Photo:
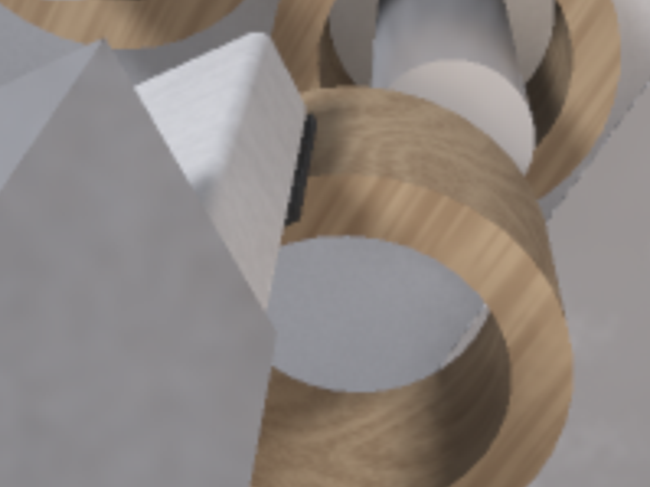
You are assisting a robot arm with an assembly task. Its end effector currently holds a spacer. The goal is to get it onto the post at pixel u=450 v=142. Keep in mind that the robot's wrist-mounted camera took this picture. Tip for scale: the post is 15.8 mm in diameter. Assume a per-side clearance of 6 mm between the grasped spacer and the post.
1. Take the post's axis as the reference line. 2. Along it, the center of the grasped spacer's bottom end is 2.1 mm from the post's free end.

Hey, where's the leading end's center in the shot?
(356, 273)
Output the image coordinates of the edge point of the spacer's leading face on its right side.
(550, 276)
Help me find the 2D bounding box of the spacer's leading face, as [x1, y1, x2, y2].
[162, 86, 550, 432]
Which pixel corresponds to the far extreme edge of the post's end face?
(447, 218)
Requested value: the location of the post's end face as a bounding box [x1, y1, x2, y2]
[367, 60, 534, 218]
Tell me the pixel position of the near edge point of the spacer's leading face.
(355, 85)
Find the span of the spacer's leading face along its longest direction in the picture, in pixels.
388 px
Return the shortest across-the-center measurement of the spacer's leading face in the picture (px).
345 px
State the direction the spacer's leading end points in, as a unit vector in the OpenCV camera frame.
[0.00, -0.53, 0.85]
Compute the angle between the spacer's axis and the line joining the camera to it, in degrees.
27°
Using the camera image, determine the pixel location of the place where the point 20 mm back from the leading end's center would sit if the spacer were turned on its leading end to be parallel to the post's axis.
(347, 382)
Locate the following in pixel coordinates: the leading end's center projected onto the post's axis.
(451, 150)
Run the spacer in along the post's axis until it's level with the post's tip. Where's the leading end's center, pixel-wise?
(357, 264)
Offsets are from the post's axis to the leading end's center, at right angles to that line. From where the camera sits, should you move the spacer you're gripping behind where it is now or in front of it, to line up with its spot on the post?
In front
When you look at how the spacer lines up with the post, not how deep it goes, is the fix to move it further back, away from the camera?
No
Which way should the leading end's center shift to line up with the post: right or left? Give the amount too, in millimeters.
Right, 8.9 mm
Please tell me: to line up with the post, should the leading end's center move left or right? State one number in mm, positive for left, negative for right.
-8.9
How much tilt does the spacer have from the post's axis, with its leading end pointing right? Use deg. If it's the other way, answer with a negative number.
0
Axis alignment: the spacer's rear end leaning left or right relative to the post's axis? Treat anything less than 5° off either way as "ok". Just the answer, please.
ok
